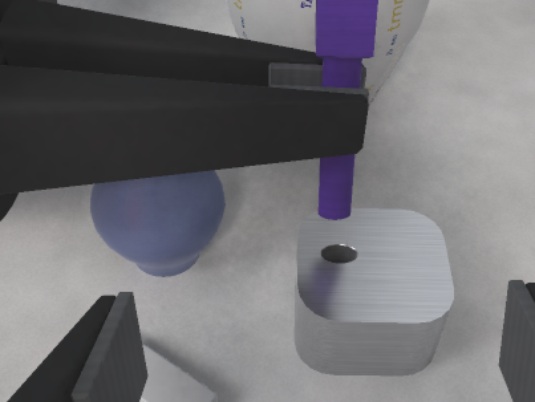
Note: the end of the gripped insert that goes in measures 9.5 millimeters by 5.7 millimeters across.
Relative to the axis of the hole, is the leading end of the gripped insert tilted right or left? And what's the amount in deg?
right, 2.6 deg
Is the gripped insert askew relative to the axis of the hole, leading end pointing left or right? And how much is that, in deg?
right, 2.6 deg
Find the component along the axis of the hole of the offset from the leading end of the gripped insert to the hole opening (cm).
1.15 cm
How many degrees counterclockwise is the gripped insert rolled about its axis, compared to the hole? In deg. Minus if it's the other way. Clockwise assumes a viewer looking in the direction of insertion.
-0.4
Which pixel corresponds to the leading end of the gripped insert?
(334, 214)
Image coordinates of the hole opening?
(339, 253)
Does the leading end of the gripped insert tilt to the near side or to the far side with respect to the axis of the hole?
near side
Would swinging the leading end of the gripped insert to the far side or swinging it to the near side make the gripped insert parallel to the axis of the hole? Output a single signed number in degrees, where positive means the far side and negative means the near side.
+6.0
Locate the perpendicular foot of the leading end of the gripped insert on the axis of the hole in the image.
(342, 228)
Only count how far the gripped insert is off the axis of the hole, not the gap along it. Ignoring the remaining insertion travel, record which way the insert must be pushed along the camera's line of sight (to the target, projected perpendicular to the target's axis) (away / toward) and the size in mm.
Toward, 4.8 mm
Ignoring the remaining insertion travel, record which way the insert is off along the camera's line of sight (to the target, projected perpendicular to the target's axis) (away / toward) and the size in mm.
Away, 4.8 mm
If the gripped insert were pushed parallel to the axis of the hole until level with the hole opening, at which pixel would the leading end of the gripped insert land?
(331, 240)
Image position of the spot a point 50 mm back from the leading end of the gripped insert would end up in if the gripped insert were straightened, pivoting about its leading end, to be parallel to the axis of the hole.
(350, 70)
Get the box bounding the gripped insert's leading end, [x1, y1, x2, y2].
[320, 209, 348, 219]
